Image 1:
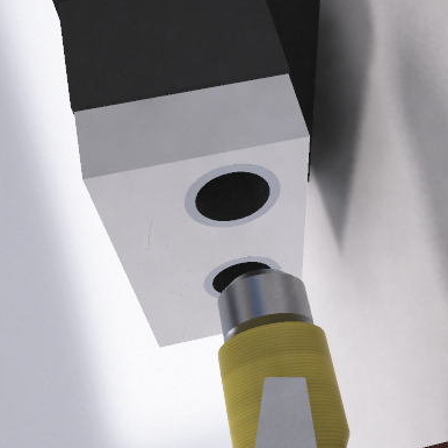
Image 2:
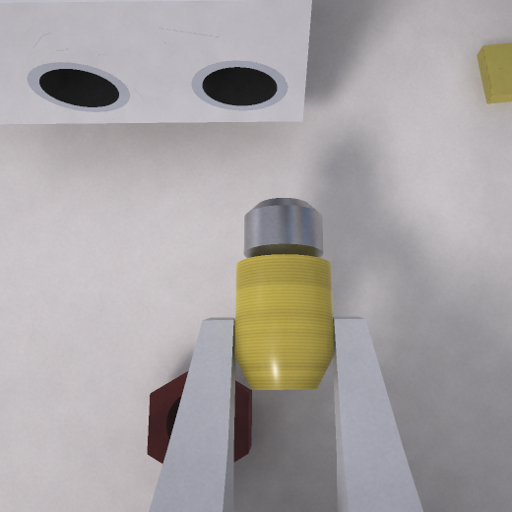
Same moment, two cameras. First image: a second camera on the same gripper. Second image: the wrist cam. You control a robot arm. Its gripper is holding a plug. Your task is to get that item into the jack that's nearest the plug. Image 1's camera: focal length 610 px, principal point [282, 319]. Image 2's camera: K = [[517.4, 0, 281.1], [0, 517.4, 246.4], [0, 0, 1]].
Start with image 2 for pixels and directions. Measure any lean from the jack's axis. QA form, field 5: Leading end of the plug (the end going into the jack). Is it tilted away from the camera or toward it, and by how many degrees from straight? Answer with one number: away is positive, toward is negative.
2.6°
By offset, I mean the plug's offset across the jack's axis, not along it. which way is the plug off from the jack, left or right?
right
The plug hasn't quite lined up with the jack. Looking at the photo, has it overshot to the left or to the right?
It has overshot to the right.
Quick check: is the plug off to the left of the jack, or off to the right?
It's off to the right.
